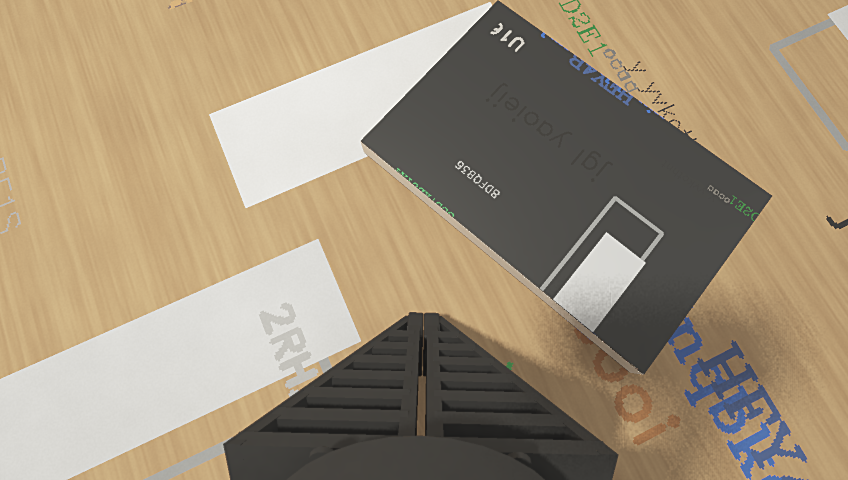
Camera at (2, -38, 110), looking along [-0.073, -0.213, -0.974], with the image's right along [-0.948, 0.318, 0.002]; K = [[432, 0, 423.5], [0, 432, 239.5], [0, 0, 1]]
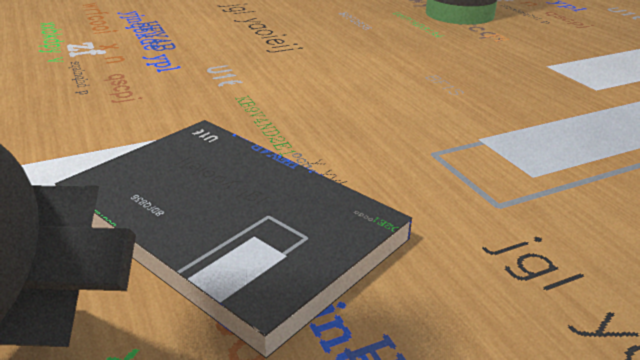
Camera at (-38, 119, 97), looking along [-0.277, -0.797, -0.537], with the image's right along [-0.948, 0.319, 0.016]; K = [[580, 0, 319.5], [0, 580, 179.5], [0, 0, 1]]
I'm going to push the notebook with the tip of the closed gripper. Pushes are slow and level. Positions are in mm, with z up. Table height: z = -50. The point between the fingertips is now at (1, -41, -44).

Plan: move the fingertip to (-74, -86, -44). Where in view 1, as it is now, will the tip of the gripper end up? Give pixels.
(571, 152)

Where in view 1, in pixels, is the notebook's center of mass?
(559, 173)

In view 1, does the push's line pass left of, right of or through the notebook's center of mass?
Through it

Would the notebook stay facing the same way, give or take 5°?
Yes.

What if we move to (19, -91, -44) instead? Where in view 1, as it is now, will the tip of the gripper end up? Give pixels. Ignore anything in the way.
(334, 216)

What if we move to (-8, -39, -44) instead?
(449, 327)
